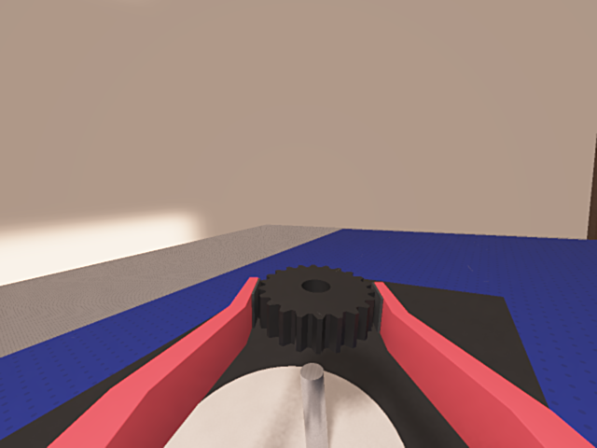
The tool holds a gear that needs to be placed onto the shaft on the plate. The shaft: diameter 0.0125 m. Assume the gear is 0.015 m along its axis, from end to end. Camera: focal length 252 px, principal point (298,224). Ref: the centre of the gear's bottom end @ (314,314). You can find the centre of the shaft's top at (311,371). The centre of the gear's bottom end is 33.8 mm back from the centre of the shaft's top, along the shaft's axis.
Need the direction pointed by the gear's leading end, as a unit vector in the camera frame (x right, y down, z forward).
[-0.02, 0.98, 0.21]
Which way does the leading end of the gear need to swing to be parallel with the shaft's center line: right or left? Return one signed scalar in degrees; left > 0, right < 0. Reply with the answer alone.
-5
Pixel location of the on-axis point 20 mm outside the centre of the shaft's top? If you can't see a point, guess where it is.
(309,336)
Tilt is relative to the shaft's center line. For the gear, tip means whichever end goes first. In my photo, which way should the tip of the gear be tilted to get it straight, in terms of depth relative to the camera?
Toward the camera
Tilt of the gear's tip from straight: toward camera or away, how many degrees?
Away, 4°
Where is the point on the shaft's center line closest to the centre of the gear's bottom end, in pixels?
(307,311)
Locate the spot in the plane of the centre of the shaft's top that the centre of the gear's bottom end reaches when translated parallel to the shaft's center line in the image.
(318,375)
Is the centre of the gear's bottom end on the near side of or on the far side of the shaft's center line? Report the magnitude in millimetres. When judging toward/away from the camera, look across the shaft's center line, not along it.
Near side, 3 mm
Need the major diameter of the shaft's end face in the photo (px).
23 px
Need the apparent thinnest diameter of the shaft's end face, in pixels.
17 px
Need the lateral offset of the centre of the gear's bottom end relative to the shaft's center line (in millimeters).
5 mm
